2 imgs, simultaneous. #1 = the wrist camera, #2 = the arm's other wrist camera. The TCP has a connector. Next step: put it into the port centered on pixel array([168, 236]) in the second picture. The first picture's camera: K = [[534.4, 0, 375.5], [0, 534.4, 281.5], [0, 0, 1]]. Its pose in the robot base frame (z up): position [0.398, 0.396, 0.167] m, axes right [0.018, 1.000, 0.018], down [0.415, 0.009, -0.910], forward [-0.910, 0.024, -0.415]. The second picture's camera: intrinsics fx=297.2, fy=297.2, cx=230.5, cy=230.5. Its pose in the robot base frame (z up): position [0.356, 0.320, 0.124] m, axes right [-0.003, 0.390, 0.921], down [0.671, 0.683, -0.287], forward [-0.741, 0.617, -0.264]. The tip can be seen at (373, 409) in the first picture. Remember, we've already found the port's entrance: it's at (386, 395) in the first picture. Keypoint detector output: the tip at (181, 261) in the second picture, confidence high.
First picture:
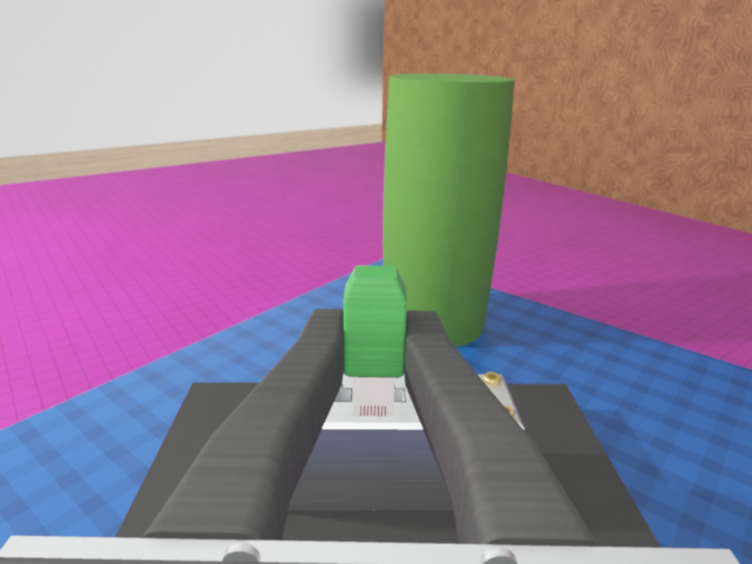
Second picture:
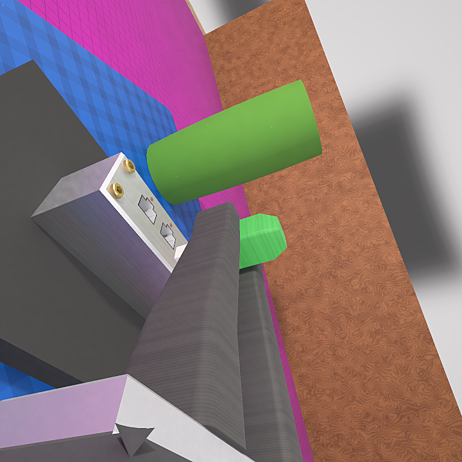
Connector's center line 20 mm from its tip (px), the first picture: (374, 351)
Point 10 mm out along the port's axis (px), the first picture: (387, 371)
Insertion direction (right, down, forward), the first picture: [-0.02, 0.91, 0.41]
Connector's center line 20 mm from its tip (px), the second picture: (225, 249)
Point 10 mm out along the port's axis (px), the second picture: (185, 230)
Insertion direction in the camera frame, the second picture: [-0.92, 0.29, 0.26]
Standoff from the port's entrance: 14.9 mm
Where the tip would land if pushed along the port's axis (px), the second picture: (151, 270)
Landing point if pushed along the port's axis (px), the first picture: (372, 449)
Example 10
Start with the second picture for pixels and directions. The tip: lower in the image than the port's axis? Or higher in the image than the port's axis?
Lower
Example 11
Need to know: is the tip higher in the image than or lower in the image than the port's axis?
Lower
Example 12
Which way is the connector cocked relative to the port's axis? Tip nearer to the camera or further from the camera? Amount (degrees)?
0 degrees
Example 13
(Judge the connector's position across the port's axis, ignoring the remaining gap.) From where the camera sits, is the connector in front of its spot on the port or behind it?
in front
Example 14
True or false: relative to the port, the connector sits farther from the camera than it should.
False
